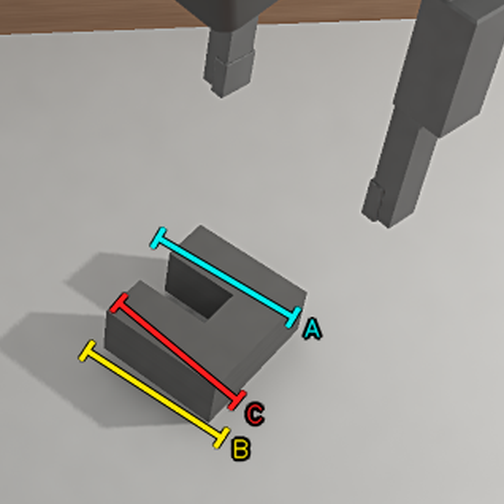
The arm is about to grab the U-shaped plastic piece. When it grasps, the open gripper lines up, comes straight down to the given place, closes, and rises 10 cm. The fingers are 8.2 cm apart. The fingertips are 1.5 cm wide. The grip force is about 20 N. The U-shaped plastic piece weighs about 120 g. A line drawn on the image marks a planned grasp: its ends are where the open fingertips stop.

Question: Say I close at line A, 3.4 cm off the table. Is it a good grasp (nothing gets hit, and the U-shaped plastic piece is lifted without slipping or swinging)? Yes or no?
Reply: No
